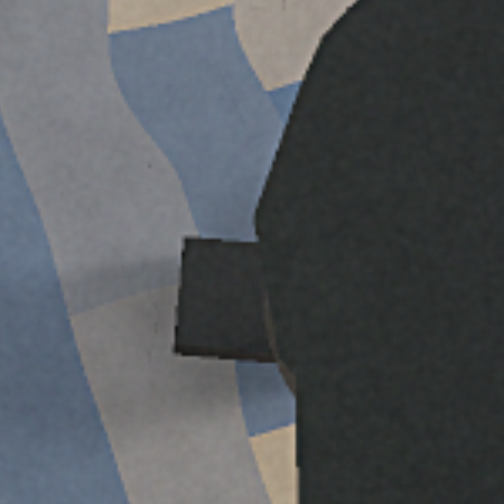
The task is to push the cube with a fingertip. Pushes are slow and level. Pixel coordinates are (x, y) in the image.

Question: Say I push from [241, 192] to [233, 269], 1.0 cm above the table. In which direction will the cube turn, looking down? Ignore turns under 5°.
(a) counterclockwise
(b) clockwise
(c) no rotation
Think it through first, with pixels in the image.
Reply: In the image, it goes mostly down.
The center of mass is at [230, 301].
The push's line passes through the center of mass.
Pushing down, through the center of mass, slides it with almost no turn.
Answer: c
